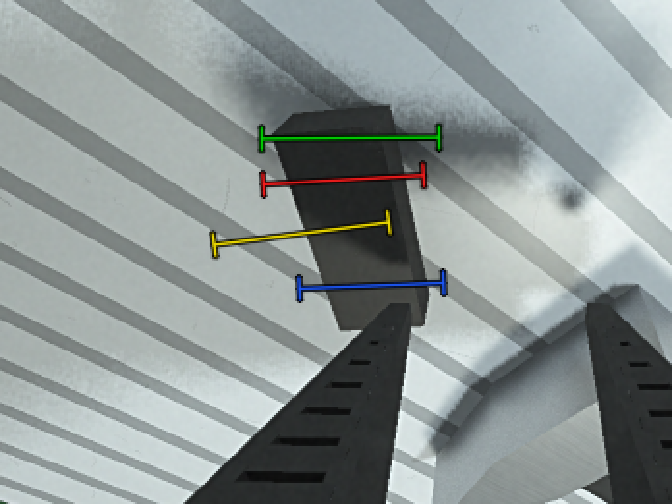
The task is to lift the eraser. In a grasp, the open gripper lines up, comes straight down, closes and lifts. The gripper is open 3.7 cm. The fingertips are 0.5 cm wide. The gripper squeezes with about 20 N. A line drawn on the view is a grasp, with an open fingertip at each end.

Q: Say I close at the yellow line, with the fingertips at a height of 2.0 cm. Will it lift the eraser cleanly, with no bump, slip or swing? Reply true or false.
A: false
